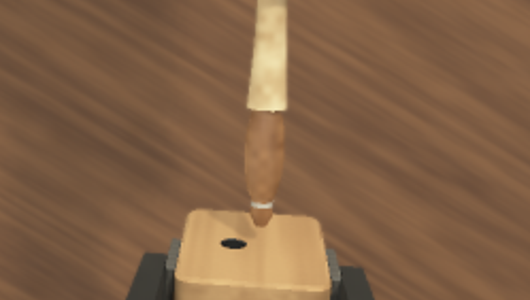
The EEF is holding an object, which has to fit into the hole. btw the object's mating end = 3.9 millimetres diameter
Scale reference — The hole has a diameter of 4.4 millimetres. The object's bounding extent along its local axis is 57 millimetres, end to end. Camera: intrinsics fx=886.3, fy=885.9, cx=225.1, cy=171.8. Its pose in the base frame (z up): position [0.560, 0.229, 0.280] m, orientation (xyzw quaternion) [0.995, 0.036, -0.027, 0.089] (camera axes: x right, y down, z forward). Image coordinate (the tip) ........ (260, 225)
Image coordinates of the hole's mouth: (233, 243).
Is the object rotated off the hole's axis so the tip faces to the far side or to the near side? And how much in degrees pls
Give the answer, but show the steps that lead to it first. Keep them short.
Tip at (260, 225)
30 mm back along its center line: (269, 56)
If it were straight, that would be at (273, 59)
The difference has a component of 2.5 px to the far side
At about 1.09 px/mm, that's 2.5 / 1.09 = 2.3 mm
Its tail end leans asin(2.3 / 30) = 4° that way, so its tip points to the near side
=> near side, 4°

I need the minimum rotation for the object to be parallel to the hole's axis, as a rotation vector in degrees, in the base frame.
[4, 0, -1]

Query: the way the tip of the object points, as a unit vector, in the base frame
[0.02, -1.00, -0.06]

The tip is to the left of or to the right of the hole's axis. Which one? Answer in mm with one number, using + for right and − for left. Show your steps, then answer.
Tip at (260, 225), hole at (233, 243)
Gap along the axis ≈ 3.7 mm
Pushed straight in, it lands at (259, 244)
Its miss has a component of 25.7 px right
Scale that way ≈ 5.58 px/mm
Offset = 25.7 / 5.58 = 4.6 mm
=> 4.6

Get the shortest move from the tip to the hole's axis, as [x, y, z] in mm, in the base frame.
[-4.6, -0.1, 0.6]

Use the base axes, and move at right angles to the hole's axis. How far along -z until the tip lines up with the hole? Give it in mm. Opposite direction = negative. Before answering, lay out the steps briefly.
Move right ≈ -4.6 mm, along [1.00, 0.00, -0.02]
Move to the far side ≈ -0.5 mm, along [-0.02, 0.13, -0.99]
z: -4.6 × -0.02 + -0.5 × -0.99 = 0.6 mm
=> -0.6
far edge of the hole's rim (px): (234, 239)
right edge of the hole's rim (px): (245, 244)
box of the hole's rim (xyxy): [221, 238, 245, 248]
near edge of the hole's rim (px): (233, 248)
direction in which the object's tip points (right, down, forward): [-0.04, 0.97, 0.24]
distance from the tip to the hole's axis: 4.6 mm
